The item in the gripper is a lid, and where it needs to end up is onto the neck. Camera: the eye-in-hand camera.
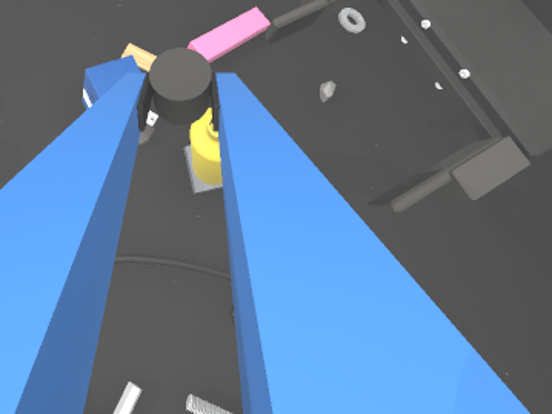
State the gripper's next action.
Swing the lid's rear end 7 degrees toward the camera, pivoting on its leading end. Move the lid 16.8 mm right and 14.9 mm away from the camera. Then slide it straight on.
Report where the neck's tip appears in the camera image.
[220, 124]
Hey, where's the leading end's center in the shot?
[181, 100]
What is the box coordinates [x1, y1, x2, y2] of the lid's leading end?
[154, 77, 209, 125]
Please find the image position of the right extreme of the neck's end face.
[233, 125]
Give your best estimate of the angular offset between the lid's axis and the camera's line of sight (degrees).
29 degrees
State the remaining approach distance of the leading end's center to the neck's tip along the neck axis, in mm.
Can't tell exactly from this far: roughly 58 to 79 mm. A closer look would settle it.
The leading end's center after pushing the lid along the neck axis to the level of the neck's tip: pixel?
[187, 149]
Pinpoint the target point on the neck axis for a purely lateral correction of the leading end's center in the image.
[230, 64]
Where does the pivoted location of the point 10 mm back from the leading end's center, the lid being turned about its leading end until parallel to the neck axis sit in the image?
[180, 88]
